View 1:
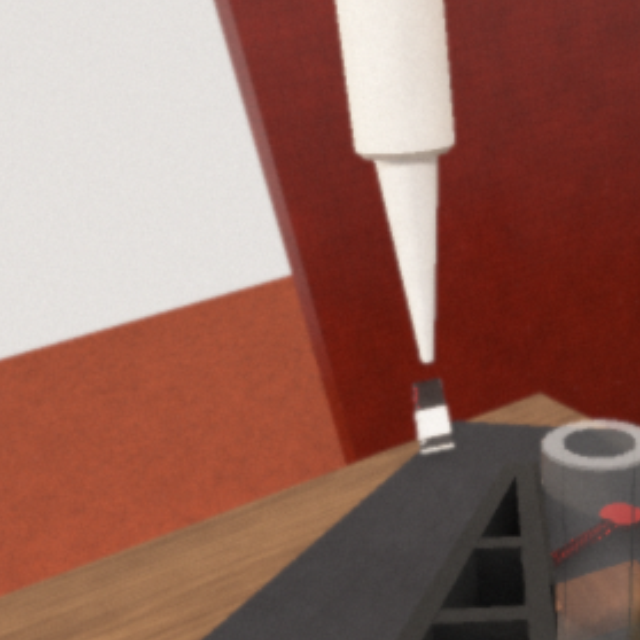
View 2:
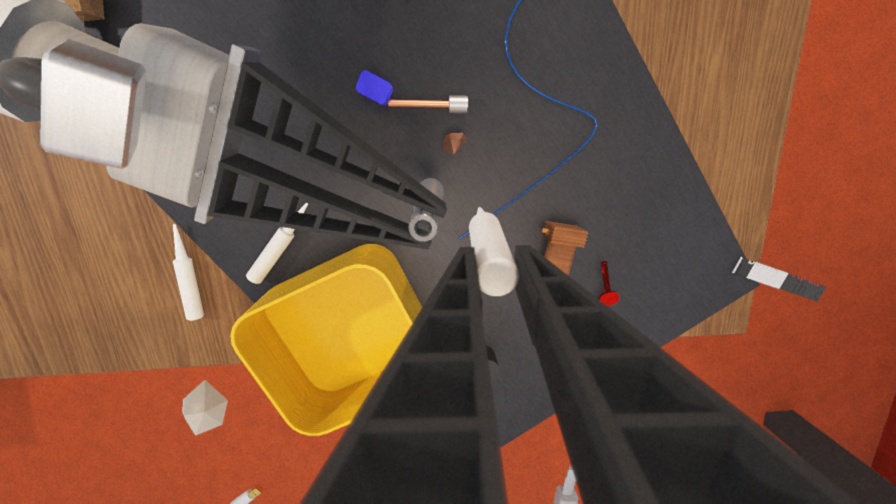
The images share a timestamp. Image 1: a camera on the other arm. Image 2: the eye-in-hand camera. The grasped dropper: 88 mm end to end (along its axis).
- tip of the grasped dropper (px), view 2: (479, 208)
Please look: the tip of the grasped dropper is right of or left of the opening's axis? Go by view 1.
left
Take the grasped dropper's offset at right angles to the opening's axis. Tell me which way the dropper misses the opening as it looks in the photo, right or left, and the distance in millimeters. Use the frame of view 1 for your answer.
Left, 25 millimeters
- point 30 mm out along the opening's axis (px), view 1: (601, 225)
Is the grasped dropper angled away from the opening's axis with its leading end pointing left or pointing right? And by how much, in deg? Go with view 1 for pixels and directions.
1° right
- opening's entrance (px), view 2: (423, 228)
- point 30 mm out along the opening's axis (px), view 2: (419, 248)
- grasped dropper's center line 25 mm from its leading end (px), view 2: (483, 222)
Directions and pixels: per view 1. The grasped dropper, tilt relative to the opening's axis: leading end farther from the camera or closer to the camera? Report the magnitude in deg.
0°
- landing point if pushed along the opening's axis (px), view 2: (479, 206)
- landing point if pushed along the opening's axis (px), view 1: (430, 391)
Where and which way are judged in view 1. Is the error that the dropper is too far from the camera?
Yes
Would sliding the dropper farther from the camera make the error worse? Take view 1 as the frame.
Yes
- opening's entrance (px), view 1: (599, 442)
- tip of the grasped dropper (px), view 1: (427, 360)
